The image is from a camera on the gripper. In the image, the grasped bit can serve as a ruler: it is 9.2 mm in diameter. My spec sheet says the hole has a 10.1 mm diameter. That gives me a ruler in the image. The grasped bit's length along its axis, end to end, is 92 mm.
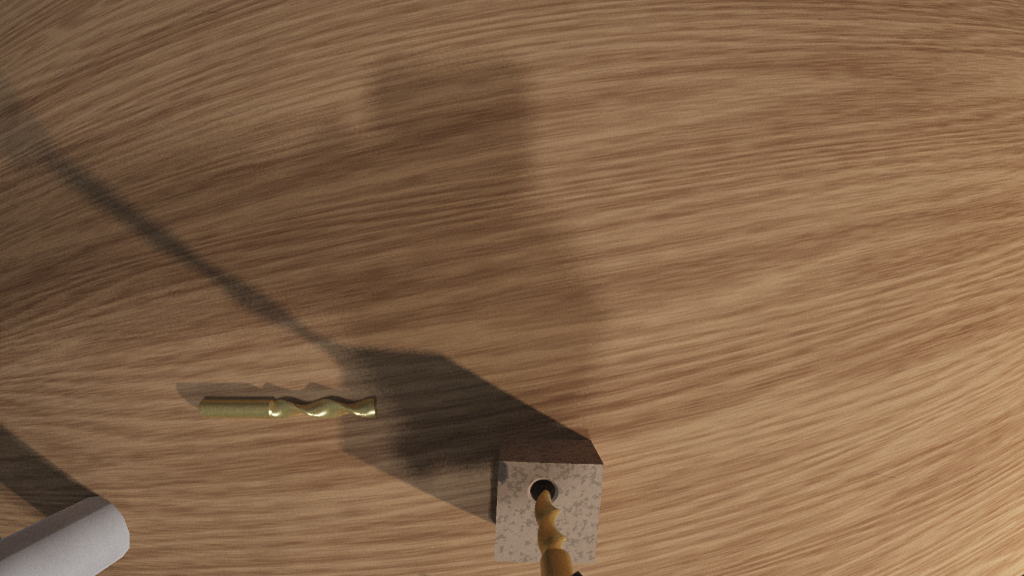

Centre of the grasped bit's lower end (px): [545, 500]
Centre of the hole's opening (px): [542, 492]
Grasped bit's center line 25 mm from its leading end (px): [549, 526]
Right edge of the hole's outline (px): [555, 490]
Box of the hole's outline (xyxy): [530, 480, 555, 503]
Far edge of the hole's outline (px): [544, 503]
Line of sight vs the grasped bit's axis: 21 deg
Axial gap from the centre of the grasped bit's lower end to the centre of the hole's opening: 8 mm
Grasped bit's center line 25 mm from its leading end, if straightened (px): [549, 526]
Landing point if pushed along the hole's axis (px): [544, 493]
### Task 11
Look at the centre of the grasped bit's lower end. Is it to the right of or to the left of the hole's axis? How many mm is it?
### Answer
0 mm
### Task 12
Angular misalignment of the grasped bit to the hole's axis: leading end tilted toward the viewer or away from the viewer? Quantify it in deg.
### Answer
0 deg
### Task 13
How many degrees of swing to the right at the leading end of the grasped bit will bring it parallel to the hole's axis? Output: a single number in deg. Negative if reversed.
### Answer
0
